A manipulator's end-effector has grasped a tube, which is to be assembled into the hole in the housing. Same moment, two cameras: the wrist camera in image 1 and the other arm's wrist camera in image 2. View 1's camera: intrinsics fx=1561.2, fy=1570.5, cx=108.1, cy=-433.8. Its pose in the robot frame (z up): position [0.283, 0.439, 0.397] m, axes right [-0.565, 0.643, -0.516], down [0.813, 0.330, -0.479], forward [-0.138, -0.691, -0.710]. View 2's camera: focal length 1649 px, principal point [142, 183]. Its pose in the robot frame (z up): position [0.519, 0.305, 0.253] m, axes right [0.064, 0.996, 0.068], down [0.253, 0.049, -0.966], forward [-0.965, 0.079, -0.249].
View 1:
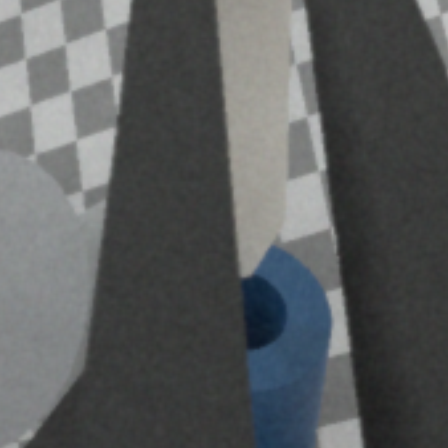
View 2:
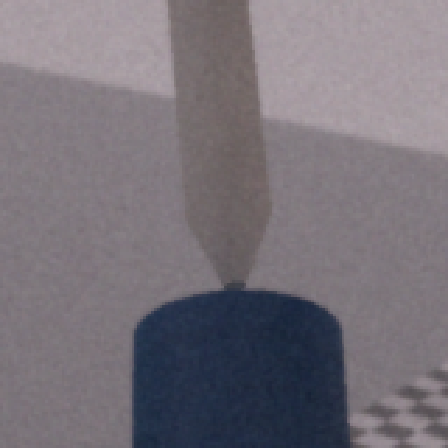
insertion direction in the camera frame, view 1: [-0.05, 0.92, 0.39]
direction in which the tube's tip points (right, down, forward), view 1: [0.02, 0.93, 0.37]
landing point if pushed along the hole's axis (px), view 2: [237, 339]
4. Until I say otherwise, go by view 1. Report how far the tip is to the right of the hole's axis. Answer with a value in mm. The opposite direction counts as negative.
0
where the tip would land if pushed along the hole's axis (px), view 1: [238, 308]
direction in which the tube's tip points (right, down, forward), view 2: [0.06, 0.87, -0.48]
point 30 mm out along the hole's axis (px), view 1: [258, 141]
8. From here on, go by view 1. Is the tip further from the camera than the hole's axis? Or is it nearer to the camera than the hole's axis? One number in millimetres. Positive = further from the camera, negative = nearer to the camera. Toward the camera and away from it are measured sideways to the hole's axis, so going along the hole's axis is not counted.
0
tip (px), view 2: [235, 285]
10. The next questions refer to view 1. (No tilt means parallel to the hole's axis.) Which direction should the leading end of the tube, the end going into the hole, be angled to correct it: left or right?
left
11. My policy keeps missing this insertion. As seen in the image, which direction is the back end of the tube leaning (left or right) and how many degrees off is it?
Left, 5 degrees
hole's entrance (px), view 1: [238, 309]
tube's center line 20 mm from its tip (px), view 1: [244, 153]
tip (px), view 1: [243, 268]
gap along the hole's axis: 7 mm
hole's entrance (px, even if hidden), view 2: [237, 338]
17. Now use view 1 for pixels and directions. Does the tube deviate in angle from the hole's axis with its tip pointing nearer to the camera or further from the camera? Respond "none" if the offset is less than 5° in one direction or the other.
none
